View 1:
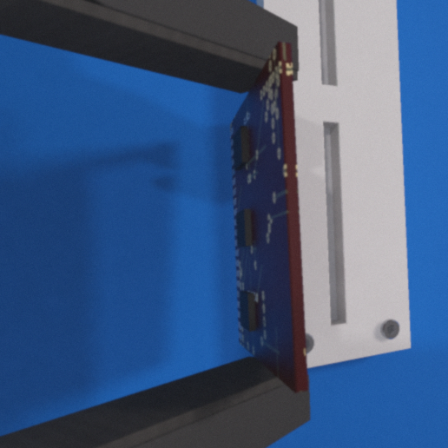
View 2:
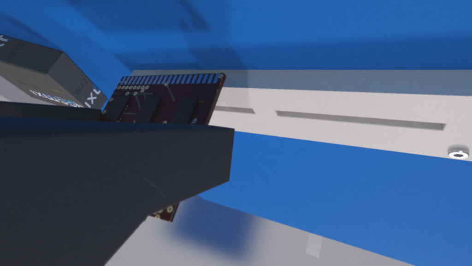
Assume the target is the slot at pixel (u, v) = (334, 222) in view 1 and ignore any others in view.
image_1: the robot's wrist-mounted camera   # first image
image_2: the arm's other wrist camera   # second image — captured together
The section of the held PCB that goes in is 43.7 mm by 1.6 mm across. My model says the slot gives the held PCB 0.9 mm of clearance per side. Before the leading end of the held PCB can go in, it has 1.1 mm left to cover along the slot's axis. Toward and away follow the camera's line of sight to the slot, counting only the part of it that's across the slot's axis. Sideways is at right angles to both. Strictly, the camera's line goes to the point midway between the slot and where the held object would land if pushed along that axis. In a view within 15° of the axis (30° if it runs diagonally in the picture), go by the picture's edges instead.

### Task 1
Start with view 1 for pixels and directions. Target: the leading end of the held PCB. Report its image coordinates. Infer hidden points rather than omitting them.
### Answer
[238, 232]
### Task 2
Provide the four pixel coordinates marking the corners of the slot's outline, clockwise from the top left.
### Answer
[323, 121], [338, 122], [346, 323], [331, 325]
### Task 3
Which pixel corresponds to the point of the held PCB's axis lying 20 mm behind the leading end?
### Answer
[257, 225]
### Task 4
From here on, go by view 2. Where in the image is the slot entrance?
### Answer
[201, 107]
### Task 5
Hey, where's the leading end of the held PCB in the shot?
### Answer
[169, 75]
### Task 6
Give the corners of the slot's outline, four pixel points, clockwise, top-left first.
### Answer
[157, 101], [252, 108], [255, 114], [162, 105]
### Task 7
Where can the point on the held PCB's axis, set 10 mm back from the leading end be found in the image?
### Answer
[157, 100]
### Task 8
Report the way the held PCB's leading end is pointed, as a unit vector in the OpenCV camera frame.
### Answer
[0.28, -0.88, 0.40]
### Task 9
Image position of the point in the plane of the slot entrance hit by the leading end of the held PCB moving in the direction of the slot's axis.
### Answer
[170, 73]
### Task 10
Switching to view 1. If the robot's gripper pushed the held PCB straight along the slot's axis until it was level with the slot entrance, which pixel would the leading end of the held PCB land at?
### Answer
[237, 232]
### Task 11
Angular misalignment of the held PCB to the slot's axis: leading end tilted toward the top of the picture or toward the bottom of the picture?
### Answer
down
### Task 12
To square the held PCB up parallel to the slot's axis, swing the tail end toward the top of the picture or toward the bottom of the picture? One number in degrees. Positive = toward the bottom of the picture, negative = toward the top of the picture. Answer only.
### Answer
3
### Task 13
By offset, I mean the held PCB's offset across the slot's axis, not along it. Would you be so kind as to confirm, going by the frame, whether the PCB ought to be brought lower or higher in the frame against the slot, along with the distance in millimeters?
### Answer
Higher, 2.2 mm
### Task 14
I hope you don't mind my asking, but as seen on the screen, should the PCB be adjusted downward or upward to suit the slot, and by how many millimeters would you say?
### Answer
Upward, 2.2 mm
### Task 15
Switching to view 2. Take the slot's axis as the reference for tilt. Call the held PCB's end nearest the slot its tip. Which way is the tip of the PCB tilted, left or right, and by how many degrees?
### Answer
Left, 2 degrees
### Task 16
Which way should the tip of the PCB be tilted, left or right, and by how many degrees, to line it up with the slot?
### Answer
Right, 2 degrees
